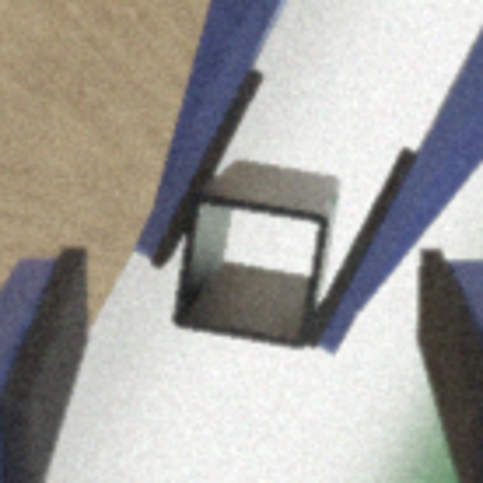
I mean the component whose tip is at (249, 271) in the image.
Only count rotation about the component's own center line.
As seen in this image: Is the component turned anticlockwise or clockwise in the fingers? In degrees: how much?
Anticlockwise, 18°

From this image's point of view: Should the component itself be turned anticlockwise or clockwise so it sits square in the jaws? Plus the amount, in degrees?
Clockwise, 18°

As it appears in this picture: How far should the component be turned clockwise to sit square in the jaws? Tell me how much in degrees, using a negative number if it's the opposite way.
18
